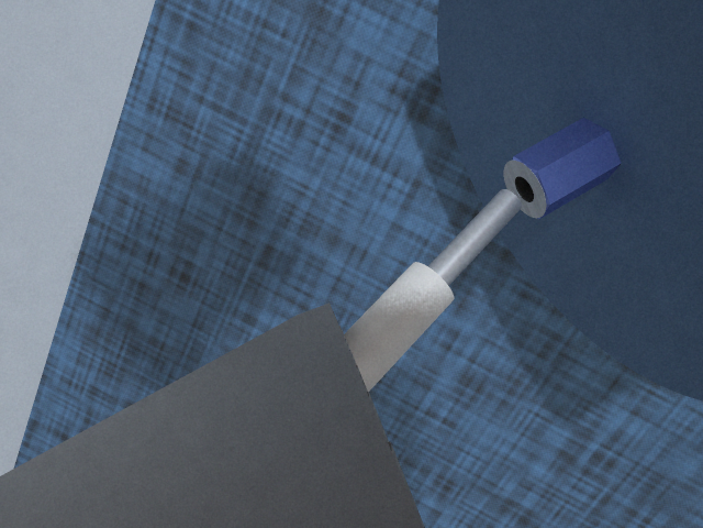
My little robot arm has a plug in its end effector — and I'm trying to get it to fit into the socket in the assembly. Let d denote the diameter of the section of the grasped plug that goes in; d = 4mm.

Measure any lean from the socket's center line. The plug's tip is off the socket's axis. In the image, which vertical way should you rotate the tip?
Down

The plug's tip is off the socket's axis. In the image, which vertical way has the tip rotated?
Up

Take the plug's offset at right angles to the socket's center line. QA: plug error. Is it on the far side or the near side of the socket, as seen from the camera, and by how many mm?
Near side, 2 mm

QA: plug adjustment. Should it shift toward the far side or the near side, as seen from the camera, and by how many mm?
Far side, 2 mm

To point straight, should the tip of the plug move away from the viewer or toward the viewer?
toward

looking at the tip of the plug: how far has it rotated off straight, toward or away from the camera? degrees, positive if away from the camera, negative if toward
+2°
